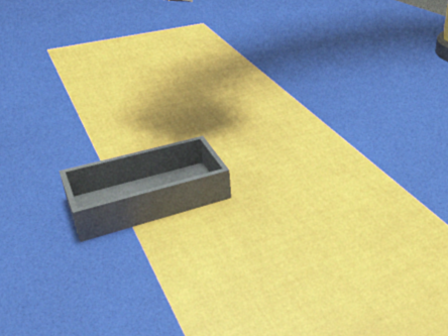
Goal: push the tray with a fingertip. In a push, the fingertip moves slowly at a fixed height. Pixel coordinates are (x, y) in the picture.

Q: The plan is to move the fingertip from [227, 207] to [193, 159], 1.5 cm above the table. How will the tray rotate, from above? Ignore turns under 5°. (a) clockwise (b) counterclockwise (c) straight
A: b
